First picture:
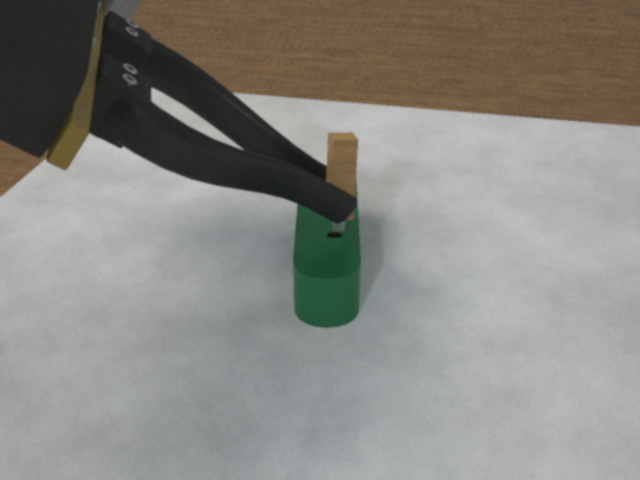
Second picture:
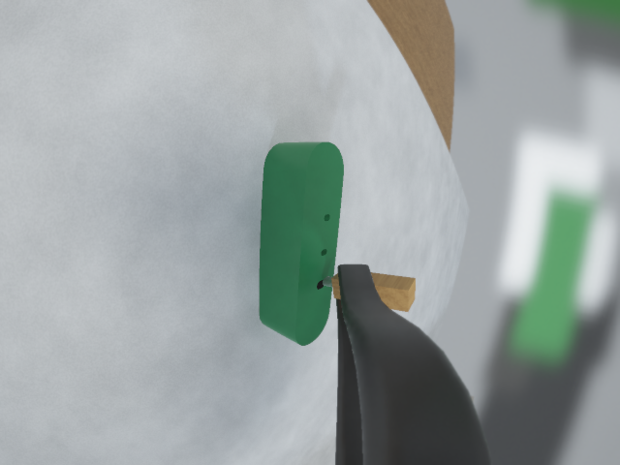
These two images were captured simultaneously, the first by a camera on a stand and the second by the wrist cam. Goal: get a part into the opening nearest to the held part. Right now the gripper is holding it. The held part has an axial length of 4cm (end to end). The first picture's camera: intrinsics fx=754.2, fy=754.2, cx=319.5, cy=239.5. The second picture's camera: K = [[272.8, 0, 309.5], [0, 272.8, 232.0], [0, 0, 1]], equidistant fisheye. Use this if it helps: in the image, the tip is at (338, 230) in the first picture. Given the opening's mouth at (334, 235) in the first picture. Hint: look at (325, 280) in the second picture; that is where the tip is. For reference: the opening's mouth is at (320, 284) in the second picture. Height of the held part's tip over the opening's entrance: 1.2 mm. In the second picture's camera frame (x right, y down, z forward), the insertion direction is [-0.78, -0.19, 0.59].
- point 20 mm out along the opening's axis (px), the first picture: (334, 191)
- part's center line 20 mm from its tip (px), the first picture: (340, 183)
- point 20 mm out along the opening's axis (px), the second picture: (360, 298)
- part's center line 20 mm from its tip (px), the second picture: (366, 287)
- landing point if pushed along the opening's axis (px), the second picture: (323, 279)
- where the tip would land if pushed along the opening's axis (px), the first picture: (338, 232)
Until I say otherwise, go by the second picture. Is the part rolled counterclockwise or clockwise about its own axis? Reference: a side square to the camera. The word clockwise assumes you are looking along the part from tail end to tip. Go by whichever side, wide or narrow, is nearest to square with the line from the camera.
counterclockwise
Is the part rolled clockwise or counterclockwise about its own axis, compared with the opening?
counterclockwise
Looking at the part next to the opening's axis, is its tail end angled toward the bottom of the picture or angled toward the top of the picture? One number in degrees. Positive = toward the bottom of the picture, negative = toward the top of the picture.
-8
